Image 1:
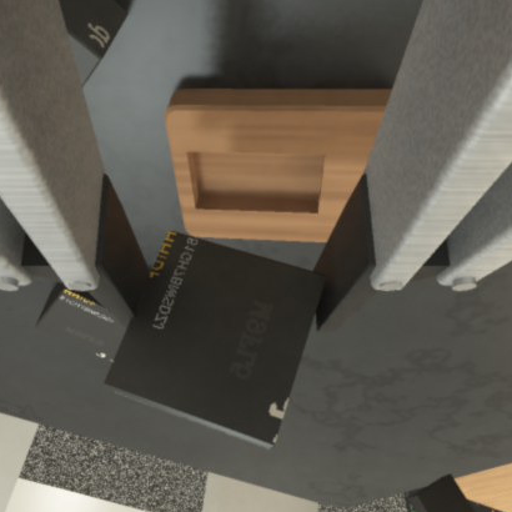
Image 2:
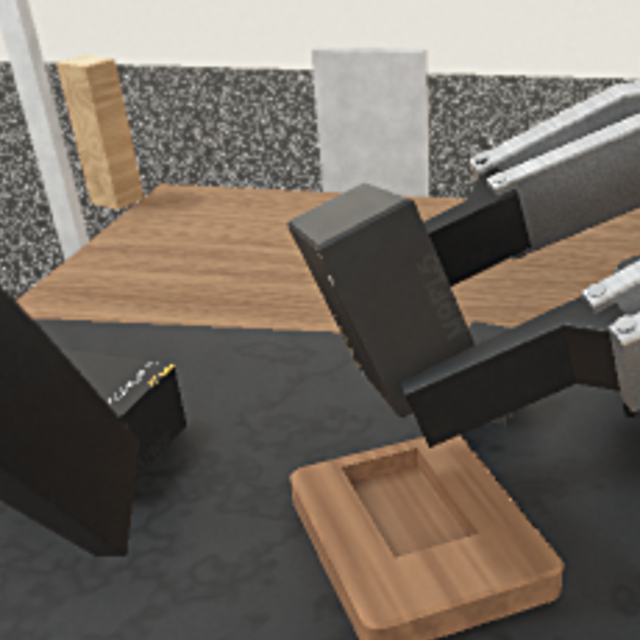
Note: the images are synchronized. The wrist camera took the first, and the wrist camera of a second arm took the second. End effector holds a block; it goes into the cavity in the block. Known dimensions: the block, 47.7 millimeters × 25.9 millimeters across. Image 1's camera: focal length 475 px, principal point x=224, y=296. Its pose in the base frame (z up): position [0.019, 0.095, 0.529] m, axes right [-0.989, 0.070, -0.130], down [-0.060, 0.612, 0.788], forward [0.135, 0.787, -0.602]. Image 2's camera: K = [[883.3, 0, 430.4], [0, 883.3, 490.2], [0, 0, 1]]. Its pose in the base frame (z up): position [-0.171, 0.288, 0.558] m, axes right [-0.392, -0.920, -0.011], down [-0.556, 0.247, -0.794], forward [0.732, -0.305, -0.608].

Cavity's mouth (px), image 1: x=255, y=183
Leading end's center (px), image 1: x=247, y=267
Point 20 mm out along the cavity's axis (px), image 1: x=250, y=220
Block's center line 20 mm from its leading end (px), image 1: x=226, y=326
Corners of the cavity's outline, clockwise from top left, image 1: x=186, y=151, x=325, y=154, x=318, y=213, x=195, y=209
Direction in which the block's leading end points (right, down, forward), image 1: [0.33, -0.90, 0.27]
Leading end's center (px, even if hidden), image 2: x=418, y=372
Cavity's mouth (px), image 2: x=406, y=498
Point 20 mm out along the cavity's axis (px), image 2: x=405, y=446
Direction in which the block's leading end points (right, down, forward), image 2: [0.39, 0.79, 0.48]
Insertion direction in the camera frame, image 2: [0.01, 0.79, 0.61]
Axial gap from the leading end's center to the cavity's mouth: 0.046 m
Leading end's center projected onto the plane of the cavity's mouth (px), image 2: x=421, y=498
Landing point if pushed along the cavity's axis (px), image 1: x=260, y=174

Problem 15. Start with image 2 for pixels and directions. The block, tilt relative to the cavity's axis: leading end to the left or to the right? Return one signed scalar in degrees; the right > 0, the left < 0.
22

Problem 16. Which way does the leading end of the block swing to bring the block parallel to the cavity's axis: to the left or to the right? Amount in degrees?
22° left

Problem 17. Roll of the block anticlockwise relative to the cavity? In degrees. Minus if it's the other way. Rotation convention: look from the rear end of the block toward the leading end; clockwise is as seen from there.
-3

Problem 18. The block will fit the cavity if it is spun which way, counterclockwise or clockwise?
counterclockwise

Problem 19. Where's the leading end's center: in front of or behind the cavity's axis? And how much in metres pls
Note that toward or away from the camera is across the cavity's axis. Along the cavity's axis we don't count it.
0.000 m

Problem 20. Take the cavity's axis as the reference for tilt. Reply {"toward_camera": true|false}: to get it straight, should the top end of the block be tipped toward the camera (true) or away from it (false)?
{"toward_camera": true}

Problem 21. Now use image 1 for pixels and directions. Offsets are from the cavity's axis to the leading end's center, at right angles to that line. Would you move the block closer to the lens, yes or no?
No

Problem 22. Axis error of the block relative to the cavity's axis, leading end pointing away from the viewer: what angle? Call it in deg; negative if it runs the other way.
-20
